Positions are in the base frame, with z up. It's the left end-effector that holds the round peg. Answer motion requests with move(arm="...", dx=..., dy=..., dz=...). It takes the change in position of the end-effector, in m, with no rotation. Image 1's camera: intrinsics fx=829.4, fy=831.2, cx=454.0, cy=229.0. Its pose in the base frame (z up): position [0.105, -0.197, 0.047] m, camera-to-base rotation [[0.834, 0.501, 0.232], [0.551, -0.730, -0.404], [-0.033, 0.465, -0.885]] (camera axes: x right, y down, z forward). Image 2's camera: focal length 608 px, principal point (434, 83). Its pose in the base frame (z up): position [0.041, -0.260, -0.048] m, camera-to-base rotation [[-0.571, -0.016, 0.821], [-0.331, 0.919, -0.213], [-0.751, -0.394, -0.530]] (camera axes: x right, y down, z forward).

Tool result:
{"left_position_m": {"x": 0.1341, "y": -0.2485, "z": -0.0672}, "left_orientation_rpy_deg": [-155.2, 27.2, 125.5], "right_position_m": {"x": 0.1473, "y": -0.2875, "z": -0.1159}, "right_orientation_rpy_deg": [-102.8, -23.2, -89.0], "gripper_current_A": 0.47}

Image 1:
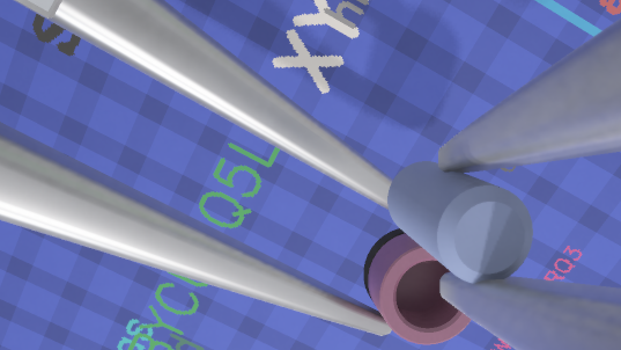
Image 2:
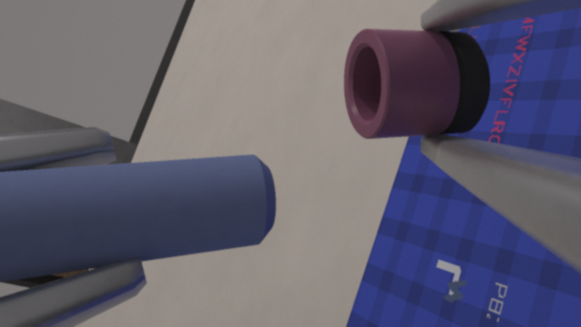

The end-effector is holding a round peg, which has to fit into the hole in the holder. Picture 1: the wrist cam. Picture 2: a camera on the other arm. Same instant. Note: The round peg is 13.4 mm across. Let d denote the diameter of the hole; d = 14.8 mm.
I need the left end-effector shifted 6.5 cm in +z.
move(arm="left", dx=0.0000, dy=0.0000, dz=0.0650)

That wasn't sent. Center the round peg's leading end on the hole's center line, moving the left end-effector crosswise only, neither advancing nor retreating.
move(arm="left", dx=0.0189, dy=-0.0158, dz=0.0054)
